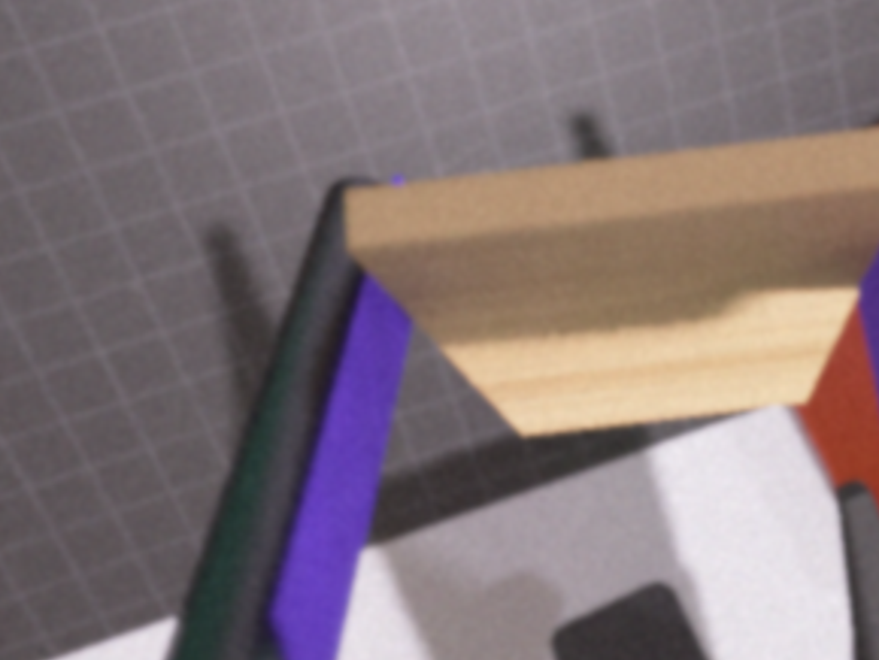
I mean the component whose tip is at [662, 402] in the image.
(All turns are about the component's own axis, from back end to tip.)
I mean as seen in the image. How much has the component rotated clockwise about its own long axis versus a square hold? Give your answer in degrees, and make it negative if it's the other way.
-6.1

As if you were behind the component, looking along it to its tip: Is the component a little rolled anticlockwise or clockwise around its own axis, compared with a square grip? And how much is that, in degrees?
Anticlockwise, 6.1 deg
